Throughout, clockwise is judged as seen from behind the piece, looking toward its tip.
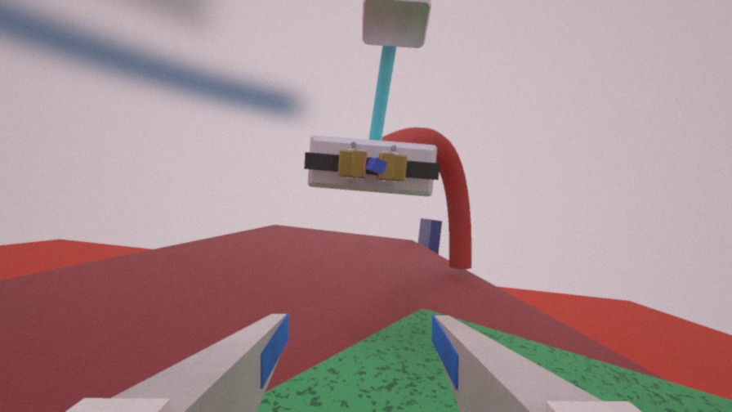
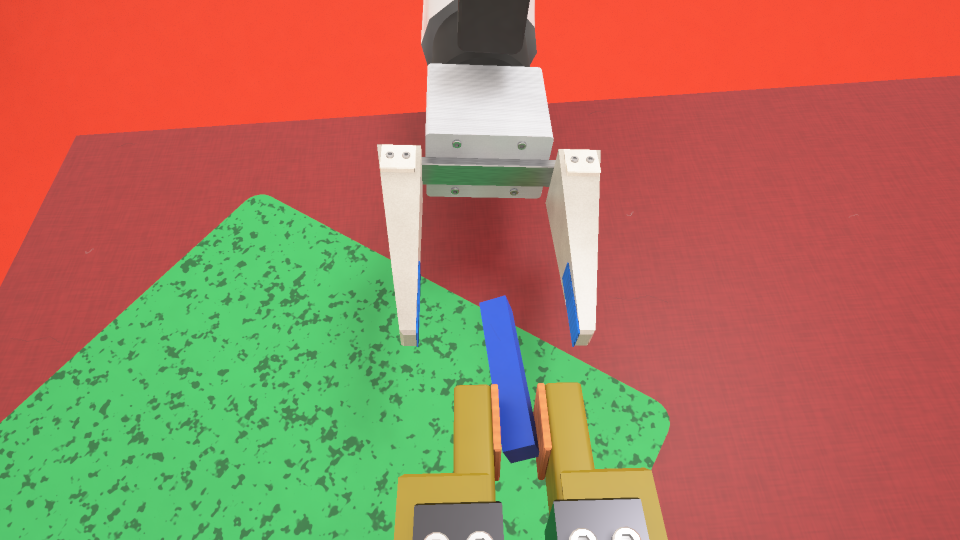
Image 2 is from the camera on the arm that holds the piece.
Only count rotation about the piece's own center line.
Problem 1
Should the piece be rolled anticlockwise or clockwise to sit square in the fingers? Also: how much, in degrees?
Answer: Clockwise, 17 deg

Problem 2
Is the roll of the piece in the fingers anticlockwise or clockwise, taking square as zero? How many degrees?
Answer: Anticlockwise, 17 deg
